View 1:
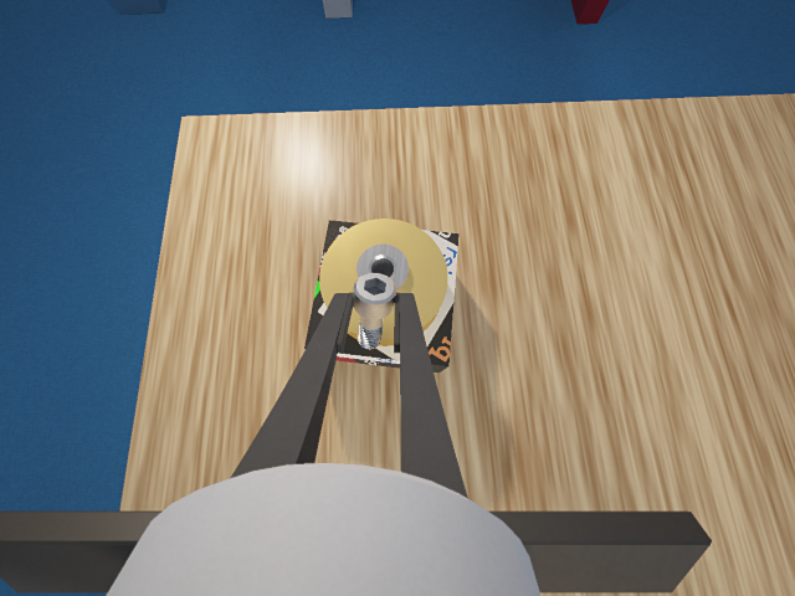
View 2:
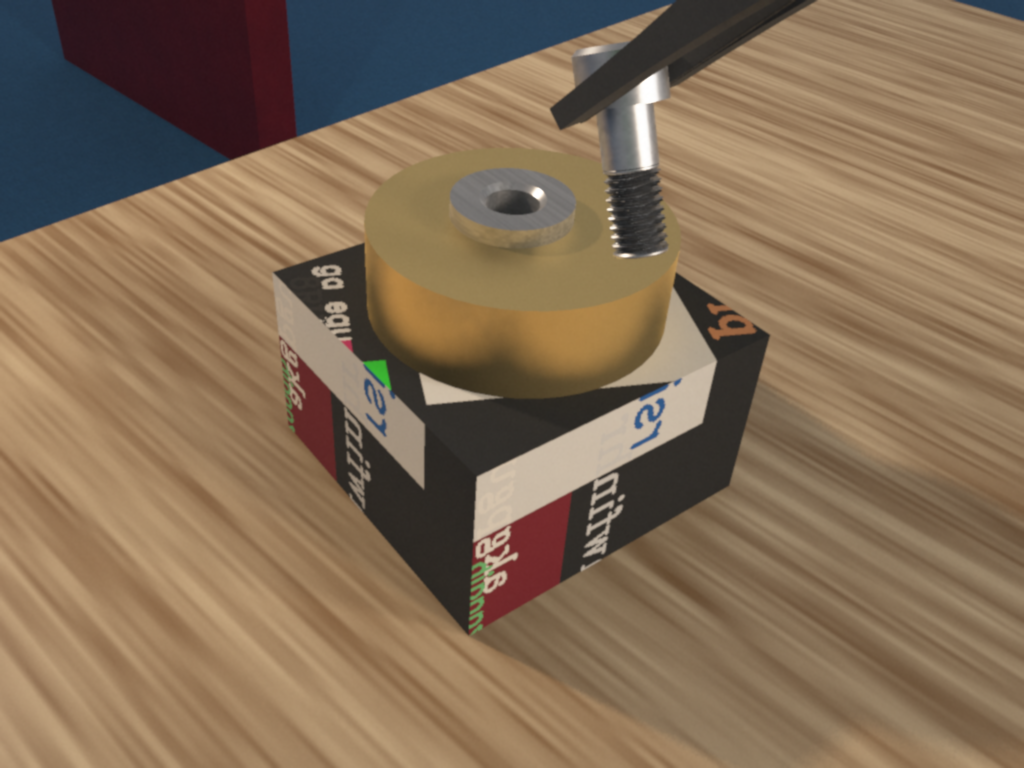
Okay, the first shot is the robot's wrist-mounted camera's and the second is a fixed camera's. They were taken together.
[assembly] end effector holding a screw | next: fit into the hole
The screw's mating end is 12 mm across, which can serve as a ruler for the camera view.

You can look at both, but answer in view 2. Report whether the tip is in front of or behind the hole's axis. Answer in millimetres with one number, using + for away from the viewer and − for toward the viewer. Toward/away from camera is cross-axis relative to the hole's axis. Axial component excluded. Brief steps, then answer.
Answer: View 2: tip at [640, 253], hole at [513, 197]
View 1: tip at [369, 340], hole at [382, 267]
Let g be the gap along the axis, d the offset away from view 2's camera, and s the offset to the right in view 2
s ≈ 29.7 mm
In view 2 it looks -9.6 mm out along the axis: 0.88 g + 0.48 d - 0.03 s = -9.6
In view 1 it looks -11.0 mm across the axis (right is positive): 0.83 d + 0.55 s = -11.0
Solving: g = 8.1 mm, d = -32.9 mm
So: -32.9
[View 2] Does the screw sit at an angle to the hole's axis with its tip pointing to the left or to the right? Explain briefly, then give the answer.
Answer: Tip at [640, 253]
30 mm back along its center line: [624, 106]
If it were straight, that would be at [662, 118]
The difference has a component of 36.6 px to the left
At about 5.14 px/mm, that's 36.6 / 5.14 = 7.1 mm
Its top leans asin(7.1 / 30) = 14° that way, so its tip points to the right
So: Right
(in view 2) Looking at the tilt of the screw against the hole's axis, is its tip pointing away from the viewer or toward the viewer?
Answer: Toward
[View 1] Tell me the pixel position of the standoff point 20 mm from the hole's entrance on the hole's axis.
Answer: [380, 254]
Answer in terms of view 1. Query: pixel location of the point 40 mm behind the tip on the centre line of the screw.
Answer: [374, 289]
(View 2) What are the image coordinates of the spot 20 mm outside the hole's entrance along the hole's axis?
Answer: [518, 119]
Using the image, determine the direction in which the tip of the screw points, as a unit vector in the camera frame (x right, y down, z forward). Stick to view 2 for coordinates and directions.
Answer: [0.15, 0.95, 0.29]
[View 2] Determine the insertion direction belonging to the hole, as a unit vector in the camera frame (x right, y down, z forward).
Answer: [-0.06, 0.77, 0.63]
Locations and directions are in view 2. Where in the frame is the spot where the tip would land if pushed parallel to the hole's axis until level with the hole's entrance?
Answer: [635, 286]
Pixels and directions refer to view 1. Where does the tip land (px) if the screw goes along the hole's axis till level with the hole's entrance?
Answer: [370, 342]
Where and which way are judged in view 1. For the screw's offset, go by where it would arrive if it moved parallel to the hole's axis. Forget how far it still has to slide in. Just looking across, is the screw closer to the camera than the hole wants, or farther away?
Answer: closer
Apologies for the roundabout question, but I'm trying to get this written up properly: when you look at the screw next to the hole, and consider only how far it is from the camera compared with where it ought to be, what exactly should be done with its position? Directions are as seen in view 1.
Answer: Move it farther from the camera
